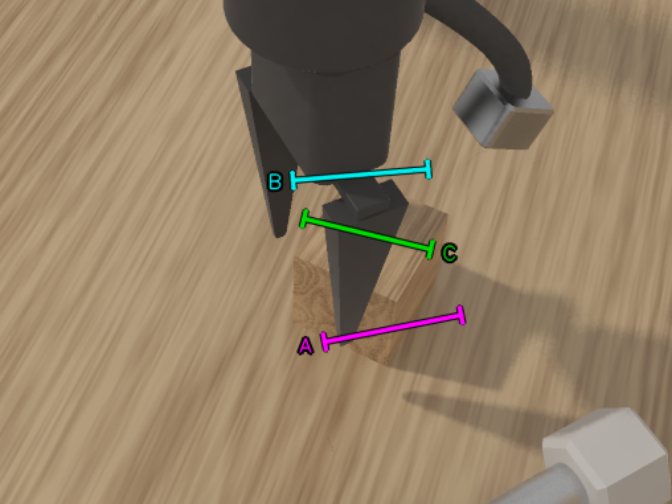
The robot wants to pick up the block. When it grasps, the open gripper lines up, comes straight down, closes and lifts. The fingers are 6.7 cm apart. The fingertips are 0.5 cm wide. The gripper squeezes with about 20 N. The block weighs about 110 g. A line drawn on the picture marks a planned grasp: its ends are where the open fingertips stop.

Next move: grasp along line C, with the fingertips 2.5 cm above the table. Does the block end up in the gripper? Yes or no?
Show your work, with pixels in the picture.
Open fingertips: (304, 218) and (430, 249)
Way in: a finger hits the block at (442, 212).
Answer: No
